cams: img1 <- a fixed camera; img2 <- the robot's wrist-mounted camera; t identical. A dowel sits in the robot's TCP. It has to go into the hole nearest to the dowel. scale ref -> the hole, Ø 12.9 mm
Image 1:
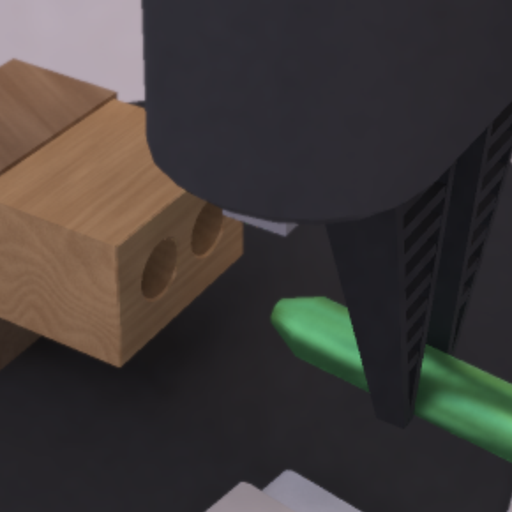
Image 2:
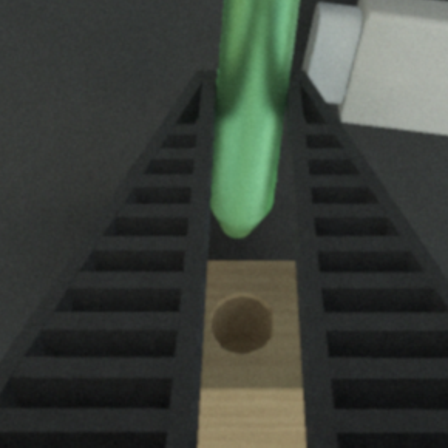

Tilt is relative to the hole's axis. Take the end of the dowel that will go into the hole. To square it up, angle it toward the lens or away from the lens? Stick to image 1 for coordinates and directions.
Toward the lens
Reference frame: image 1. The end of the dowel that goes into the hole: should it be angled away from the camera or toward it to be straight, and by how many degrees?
Toward the camera, 3°
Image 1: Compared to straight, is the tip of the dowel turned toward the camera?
No
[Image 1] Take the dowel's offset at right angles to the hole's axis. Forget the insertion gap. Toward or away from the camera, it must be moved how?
Toward the camera
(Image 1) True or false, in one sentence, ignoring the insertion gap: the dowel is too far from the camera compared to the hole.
True, it is too far from the camera.
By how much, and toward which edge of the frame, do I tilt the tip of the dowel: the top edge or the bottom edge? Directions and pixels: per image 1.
4° toward the bottom edge
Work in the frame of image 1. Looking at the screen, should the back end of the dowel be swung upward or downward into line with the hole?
upward
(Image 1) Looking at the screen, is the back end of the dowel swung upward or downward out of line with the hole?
downward
